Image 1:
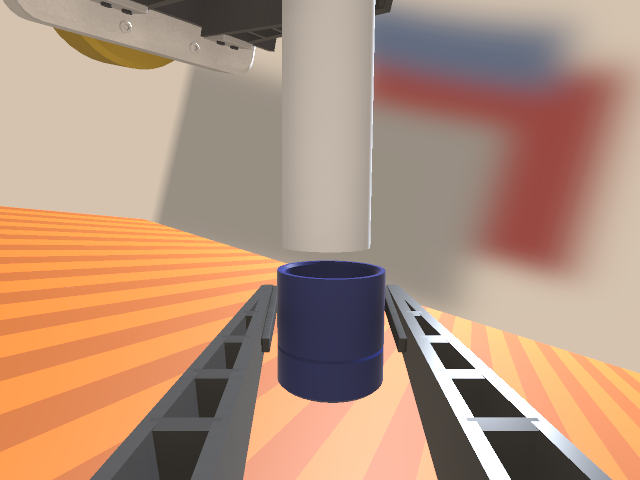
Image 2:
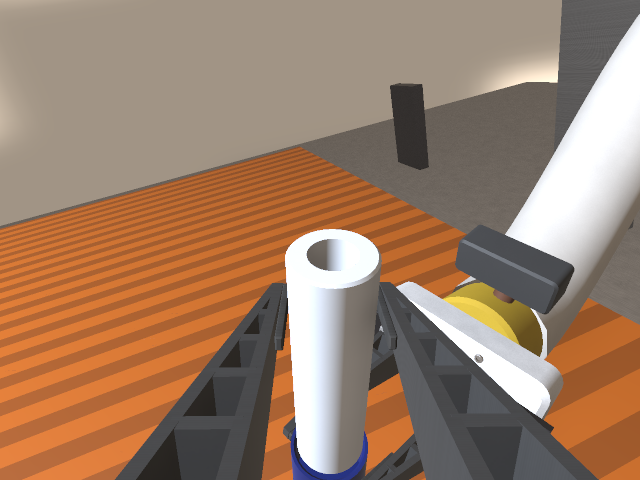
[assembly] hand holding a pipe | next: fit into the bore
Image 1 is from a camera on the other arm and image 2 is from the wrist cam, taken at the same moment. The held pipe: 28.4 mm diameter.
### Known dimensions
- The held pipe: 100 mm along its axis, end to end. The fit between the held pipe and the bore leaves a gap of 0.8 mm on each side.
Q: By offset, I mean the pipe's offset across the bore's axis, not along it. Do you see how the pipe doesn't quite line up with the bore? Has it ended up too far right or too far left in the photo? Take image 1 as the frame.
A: It's ended up too far left.
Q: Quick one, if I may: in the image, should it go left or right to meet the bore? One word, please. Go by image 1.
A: right
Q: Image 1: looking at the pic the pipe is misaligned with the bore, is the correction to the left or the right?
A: to the right
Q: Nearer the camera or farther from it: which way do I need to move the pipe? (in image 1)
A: Nearer the camera.
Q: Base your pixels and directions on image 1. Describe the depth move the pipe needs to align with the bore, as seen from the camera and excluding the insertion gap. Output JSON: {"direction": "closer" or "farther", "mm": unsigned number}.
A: {"direction": "closer", "mm": 1}
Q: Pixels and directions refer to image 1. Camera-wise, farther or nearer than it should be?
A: Farther
